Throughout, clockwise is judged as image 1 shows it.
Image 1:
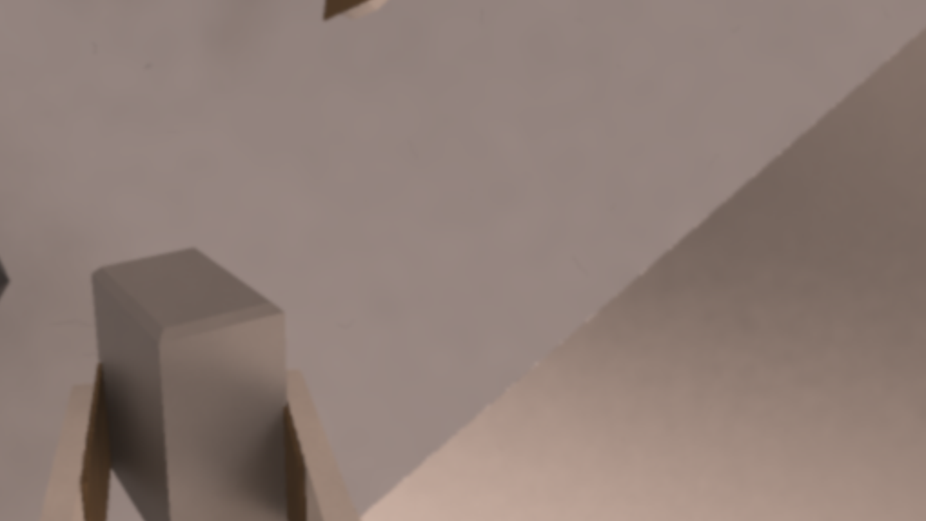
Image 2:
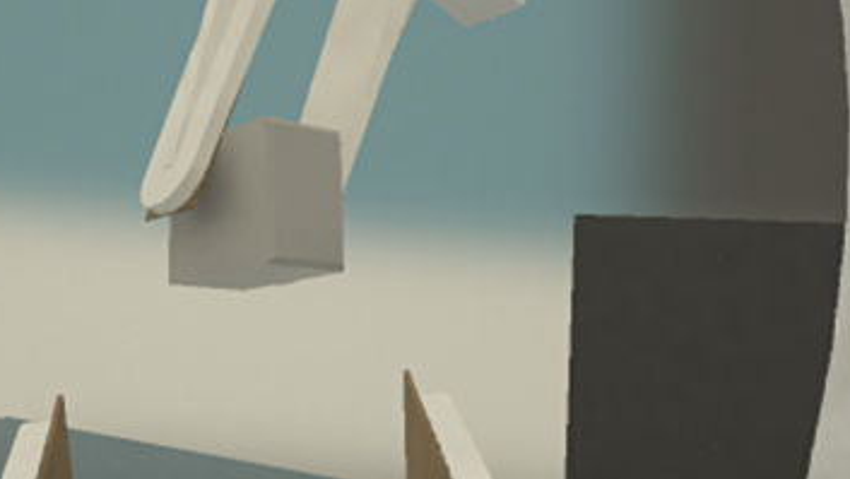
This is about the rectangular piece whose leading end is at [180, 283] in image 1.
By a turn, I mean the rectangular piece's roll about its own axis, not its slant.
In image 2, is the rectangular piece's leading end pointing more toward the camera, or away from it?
toward

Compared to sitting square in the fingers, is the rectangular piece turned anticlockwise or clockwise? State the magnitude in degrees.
22° anticlockwise
